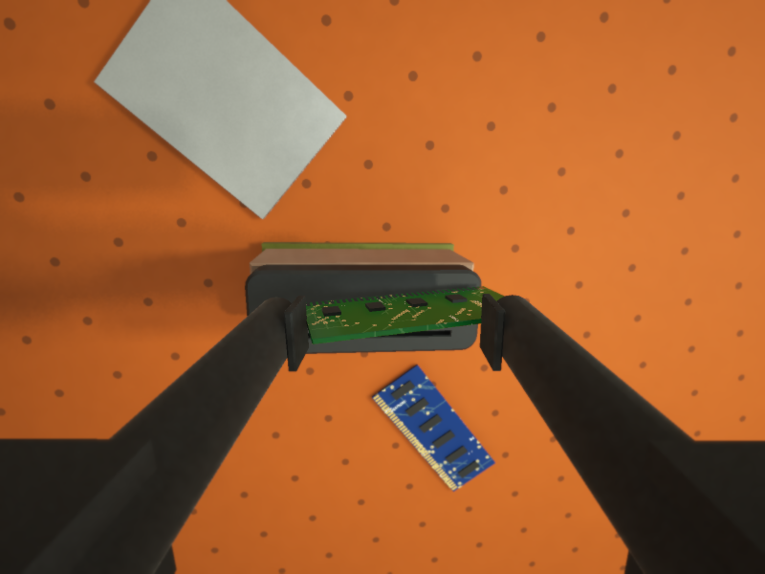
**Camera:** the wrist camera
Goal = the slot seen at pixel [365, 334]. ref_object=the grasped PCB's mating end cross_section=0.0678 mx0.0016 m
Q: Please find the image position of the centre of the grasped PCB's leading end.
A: (398, 296)
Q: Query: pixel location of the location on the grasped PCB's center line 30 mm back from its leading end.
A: (431, 324)
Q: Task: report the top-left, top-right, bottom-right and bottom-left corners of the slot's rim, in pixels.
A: (277, 334), (448, 331), (447, 335), (278, 339)
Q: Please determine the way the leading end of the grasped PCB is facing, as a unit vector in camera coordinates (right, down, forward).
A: [-0.27, -0.25, 0.93]
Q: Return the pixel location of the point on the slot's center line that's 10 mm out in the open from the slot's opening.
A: (366, 345)
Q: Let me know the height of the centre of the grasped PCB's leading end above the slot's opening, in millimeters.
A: 9.1 mm
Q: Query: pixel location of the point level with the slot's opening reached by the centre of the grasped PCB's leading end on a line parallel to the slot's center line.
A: (394, 289)
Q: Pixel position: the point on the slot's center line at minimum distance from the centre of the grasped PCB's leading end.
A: (366, 344)
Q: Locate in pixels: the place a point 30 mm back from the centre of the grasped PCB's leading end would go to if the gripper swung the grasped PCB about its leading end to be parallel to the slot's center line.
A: (413, 324)
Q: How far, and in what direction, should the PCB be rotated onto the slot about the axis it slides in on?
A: 2 degrees clockwise
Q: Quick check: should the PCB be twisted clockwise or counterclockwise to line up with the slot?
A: clockwise
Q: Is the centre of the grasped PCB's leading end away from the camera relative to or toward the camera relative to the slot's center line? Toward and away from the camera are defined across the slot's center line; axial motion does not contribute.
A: toward
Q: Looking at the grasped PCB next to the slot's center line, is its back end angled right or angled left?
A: right
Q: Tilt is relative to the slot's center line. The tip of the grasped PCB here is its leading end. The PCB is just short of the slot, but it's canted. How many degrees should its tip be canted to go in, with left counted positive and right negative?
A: -9°
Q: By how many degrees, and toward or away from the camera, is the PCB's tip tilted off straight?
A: 3 degrees, toward the camera.
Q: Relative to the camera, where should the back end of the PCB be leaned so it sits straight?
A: Toward the camera
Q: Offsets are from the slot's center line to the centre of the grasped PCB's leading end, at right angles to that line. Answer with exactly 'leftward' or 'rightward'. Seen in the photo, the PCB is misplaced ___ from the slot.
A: rightward
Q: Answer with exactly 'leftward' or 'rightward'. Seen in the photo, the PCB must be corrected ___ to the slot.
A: leftward
